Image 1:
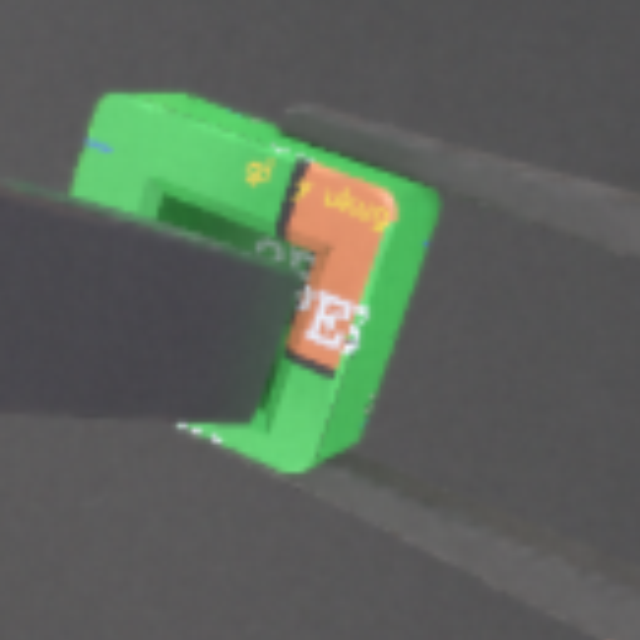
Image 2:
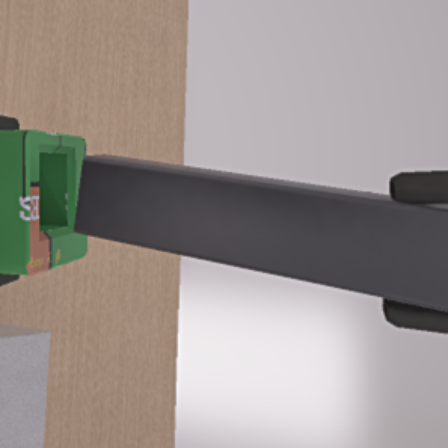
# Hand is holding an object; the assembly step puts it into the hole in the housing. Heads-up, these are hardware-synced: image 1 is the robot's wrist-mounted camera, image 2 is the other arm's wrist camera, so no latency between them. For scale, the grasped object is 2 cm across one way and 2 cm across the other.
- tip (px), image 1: [201, 322]
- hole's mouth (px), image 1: [207, 303]
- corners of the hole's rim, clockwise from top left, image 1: [157, 193], [312, 254], [258, 415], [107, 349]
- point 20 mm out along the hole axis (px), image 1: [146, 319]
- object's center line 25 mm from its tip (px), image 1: [121, 307]
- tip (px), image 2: [90, 191]
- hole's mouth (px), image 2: [58, 191]
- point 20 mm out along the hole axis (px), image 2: [128, 191]
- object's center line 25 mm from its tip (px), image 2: [186, 208]
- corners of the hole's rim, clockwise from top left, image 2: [42, 151], [73, 153], [73, 226], [42, 233]
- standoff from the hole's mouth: 10.7 mm
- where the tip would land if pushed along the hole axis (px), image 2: [53, 191]
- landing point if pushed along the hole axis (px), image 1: [232, 313]

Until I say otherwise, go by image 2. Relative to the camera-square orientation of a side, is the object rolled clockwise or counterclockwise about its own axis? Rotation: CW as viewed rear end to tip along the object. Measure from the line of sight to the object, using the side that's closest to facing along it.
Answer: counterclockwise

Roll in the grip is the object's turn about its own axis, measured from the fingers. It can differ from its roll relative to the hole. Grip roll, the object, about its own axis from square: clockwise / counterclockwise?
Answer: clockwise

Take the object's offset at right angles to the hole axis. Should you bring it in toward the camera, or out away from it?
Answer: Out away from it

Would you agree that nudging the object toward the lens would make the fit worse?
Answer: Yes

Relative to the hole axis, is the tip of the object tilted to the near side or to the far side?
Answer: near side

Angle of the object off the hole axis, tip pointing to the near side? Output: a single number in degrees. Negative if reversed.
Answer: 3

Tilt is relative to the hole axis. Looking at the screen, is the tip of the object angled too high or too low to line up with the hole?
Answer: Too high

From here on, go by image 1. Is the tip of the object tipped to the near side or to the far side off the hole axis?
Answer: far side

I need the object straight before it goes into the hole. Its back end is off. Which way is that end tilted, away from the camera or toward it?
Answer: Toward the camera.
